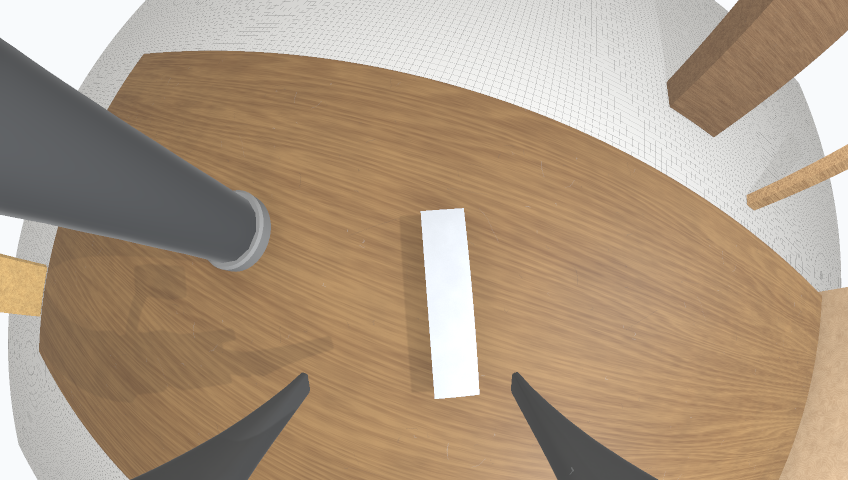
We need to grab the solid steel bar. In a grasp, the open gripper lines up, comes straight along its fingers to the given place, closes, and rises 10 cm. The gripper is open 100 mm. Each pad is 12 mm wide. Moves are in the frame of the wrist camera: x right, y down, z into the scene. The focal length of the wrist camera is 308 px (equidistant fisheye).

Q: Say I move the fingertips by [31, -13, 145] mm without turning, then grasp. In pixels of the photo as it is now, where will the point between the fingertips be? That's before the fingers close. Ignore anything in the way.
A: [449, 301]

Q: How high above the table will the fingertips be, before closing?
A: 10 mm

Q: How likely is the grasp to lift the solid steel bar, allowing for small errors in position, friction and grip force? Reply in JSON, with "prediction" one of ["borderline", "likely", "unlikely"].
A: {"prediction": "likely"}

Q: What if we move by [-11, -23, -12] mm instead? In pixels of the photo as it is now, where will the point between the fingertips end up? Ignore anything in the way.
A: [381, 350]

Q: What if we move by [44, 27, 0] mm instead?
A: [495, 429]
